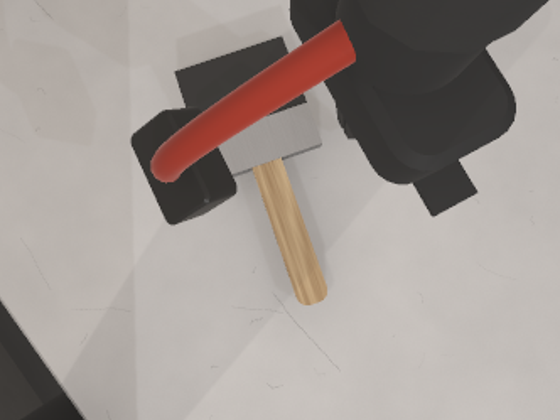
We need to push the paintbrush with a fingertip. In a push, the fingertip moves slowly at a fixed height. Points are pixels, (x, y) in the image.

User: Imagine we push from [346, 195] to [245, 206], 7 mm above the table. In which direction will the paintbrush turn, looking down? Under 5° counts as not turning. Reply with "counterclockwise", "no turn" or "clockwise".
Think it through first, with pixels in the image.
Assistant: In the image, it goes mostly left.
The center of mass is at [260, 144].
The push's line passes below the center of mass.
Pushing left, below the center of mass, turns it clockwise.
Answer: clockwise
